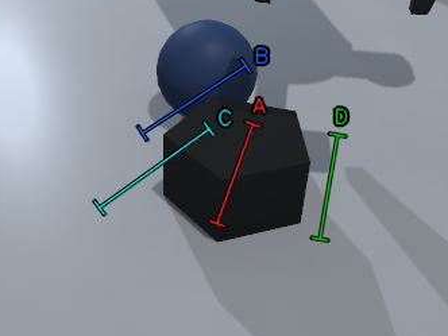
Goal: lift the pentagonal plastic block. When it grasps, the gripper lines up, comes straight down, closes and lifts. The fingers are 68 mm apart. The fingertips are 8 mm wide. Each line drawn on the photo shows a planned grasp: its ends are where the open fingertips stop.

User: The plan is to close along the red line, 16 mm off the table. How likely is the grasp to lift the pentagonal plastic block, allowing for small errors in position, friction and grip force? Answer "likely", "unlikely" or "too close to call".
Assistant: likely
